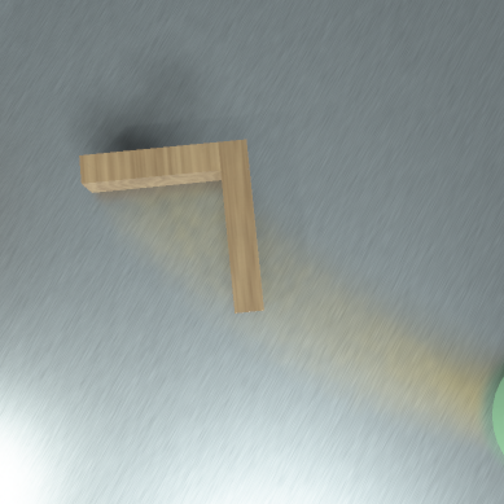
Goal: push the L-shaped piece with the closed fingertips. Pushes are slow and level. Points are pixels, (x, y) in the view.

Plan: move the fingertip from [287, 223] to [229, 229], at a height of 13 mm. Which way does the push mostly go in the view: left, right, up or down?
left

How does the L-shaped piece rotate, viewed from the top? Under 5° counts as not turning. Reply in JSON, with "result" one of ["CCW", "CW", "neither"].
{"result": "CW"}
